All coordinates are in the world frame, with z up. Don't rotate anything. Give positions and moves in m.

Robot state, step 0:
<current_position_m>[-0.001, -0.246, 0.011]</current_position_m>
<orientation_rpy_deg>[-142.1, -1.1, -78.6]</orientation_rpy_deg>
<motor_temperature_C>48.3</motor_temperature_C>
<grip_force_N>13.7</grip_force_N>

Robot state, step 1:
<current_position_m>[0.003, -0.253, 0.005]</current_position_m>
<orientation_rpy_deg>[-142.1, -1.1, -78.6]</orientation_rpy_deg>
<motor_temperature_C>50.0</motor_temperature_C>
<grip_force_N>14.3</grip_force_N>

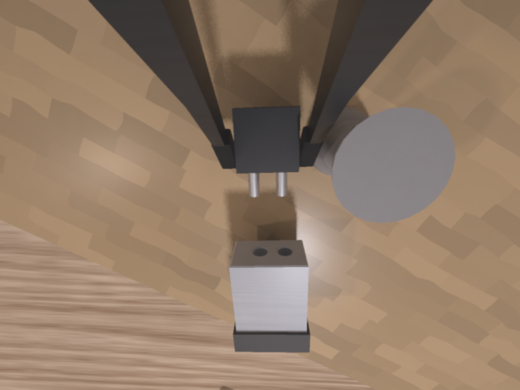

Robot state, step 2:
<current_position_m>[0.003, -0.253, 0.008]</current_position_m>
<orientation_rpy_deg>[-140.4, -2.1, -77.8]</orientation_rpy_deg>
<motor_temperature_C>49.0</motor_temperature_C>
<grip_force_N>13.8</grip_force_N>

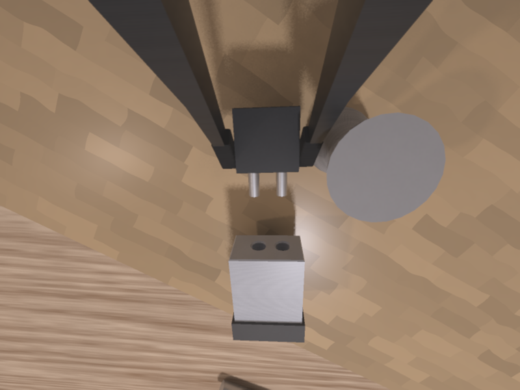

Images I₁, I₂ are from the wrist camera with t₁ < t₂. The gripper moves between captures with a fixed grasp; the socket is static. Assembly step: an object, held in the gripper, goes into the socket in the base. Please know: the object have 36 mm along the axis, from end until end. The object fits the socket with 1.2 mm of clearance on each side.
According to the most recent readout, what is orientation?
[-140.4, -2.1, -77.8]

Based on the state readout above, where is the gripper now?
[0.003, -0.253, 0.008]

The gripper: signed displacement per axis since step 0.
[0.004, -0.007, -0.003]
